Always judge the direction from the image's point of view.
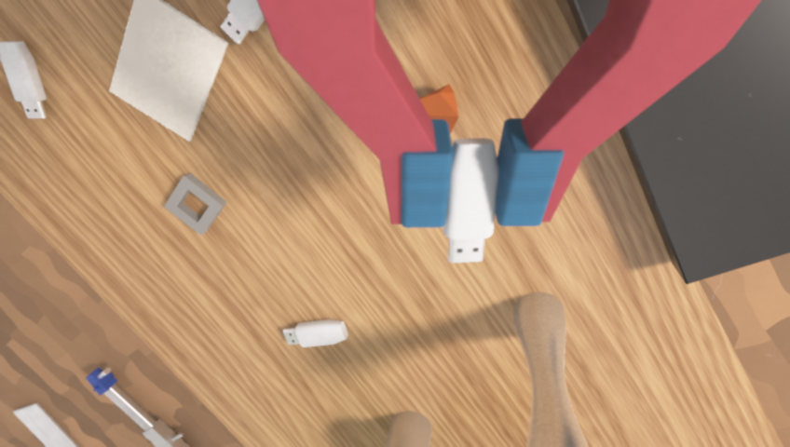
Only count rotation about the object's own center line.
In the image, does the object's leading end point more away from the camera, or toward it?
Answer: Away
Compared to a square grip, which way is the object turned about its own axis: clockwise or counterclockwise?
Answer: Counterclockwise
